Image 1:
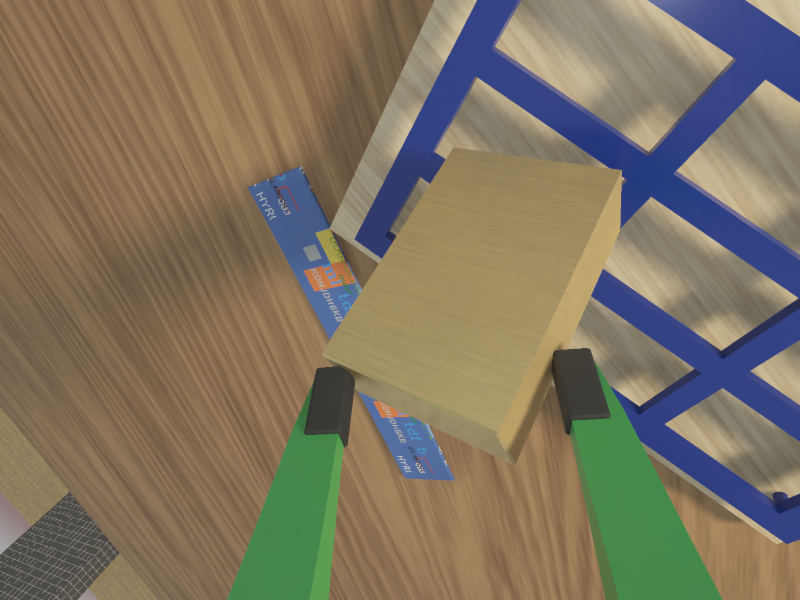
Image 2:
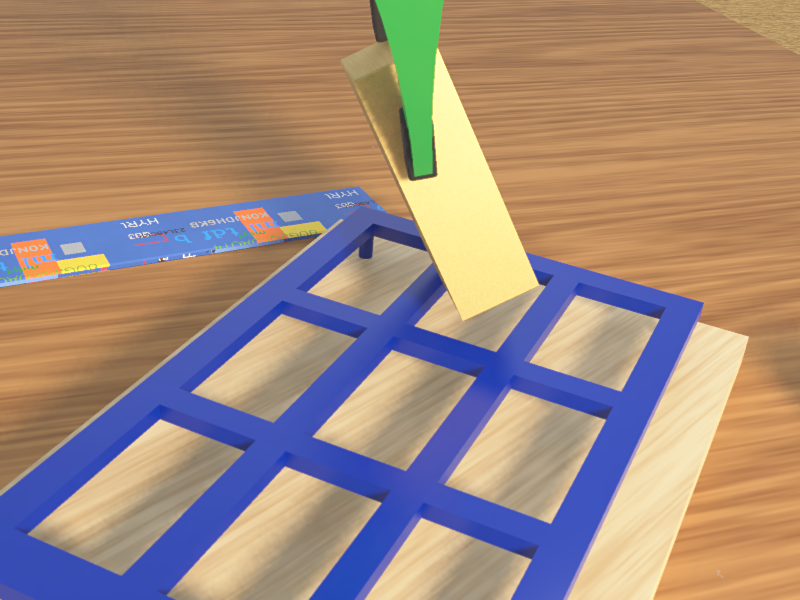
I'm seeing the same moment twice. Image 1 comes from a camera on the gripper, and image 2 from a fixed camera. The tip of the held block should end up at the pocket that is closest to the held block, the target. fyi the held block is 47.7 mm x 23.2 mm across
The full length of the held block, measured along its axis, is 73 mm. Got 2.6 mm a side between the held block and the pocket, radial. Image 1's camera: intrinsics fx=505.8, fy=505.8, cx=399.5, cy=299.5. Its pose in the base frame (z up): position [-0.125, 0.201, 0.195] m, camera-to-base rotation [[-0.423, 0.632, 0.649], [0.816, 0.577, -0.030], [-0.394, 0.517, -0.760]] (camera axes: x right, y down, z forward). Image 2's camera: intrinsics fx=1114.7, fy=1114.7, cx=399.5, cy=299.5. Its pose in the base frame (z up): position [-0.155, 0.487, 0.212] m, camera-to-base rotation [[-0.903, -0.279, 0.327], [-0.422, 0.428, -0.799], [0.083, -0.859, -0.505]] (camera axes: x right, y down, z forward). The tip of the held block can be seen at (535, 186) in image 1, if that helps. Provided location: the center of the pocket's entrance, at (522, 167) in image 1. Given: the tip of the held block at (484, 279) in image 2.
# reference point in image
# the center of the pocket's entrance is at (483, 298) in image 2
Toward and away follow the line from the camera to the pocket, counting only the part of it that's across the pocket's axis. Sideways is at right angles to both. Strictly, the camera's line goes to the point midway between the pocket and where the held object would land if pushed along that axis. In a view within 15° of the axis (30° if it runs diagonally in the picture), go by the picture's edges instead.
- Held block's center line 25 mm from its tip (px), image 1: (499, 253)
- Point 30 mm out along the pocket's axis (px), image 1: (498, 204)
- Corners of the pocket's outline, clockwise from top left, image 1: (475, 76), (627, 180), (564, 249), (430, 156)
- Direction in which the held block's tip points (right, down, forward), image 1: [0.49, -0.80, 0.34]
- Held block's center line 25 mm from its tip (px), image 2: (451, 205)
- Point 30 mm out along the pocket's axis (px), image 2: (495, 209)
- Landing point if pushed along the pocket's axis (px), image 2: (480, 308)
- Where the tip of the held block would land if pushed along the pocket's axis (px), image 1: (542, 175)
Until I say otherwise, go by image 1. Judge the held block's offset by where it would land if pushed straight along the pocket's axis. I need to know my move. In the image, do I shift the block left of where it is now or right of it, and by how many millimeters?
Left of it, 6 mm
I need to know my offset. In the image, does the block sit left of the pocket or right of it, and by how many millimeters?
Right of it, 6 mm
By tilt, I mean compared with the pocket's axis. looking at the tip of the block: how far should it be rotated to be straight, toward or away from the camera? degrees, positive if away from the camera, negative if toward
+30°
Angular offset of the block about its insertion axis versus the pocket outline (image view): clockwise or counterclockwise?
counterclockwise
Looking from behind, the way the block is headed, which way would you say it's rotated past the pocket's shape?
Counterclockwise.
